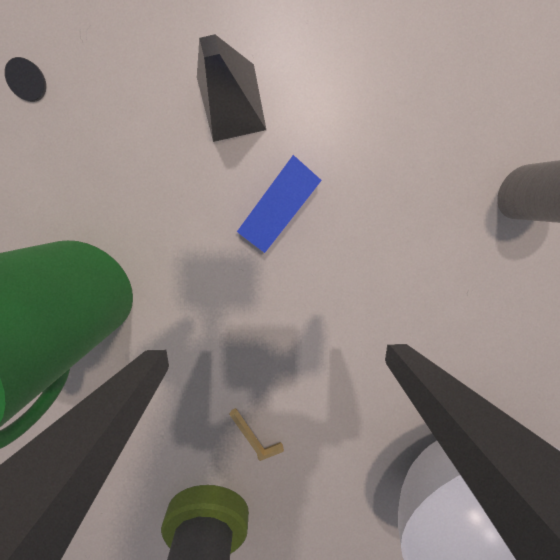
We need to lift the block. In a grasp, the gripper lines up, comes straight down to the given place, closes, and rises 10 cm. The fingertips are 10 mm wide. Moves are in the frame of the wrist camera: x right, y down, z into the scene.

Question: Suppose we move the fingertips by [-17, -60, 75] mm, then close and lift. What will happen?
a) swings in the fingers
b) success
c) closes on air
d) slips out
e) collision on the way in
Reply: d

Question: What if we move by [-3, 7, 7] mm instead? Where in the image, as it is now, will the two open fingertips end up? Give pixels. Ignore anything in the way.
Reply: [167, 367] and [373, 362]

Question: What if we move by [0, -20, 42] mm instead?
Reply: [199, 301] and [356, 299]
